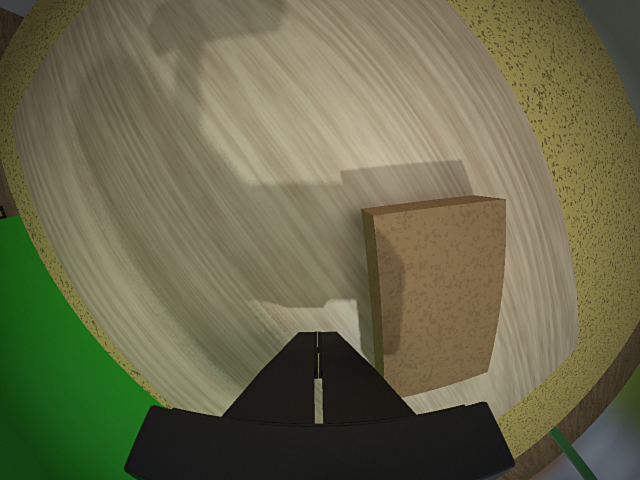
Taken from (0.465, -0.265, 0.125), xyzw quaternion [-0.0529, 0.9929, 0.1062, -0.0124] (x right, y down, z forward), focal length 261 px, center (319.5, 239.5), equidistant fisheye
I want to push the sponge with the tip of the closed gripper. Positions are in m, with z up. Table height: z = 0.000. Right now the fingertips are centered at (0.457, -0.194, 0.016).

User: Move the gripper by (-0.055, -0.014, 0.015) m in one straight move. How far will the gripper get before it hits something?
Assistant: About 0.018 m

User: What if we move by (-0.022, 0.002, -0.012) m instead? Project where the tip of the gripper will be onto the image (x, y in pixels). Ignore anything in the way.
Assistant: (357, 329)

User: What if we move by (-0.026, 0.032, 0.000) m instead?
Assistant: (359, 384)

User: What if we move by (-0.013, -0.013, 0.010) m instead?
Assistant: (349, 324)
